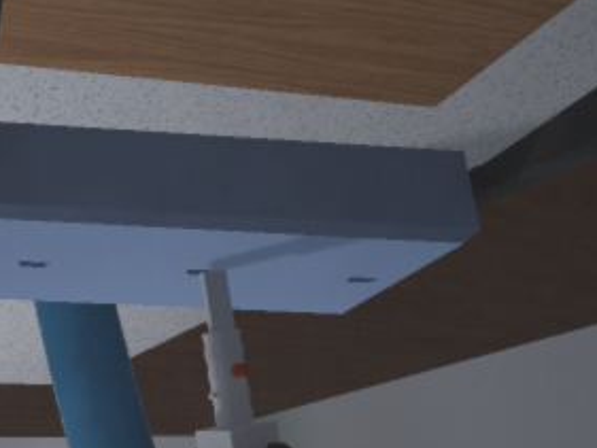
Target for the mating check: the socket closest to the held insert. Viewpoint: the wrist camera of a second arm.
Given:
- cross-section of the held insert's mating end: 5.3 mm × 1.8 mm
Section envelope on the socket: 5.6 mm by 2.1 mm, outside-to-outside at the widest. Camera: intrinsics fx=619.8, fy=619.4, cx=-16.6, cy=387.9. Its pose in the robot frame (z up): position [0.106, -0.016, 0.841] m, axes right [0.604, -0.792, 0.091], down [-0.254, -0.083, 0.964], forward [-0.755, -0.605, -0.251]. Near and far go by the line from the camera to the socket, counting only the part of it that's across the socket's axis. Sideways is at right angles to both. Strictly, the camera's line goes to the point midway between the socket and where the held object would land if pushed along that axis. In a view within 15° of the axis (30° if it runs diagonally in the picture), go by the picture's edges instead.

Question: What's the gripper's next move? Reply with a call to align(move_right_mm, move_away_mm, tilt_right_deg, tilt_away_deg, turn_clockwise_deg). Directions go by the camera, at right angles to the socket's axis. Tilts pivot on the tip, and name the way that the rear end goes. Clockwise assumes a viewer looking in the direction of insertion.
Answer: align(-1.9, 1.2, -4, -17, -19)
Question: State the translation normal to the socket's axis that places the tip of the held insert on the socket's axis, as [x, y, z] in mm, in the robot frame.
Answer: [-2.2, 0.0, -0.1]
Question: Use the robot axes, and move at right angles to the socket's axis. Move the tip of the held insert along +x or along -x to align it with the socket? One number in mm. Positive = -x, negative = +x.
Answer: 2
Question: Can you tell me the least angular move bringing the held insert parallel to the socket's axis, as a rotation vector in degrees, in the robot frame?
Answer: [-17, 6, -2]
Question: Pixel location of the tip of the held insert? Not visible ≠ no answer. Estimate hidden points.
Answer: [211, 271]
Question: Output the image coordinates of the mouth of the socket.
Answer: [200, 272]
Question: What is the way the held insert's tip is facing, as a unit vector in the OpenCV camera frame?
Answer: [-0.15, -0.99, 0.00]
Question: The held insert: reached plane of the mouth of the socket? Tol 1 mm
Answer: Yes
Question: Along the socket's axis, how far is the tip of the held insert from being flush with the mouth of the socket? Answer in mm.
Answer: 1 mm
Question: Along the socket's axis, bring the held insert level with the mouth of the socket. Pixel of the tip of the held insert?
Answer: [211, 268]
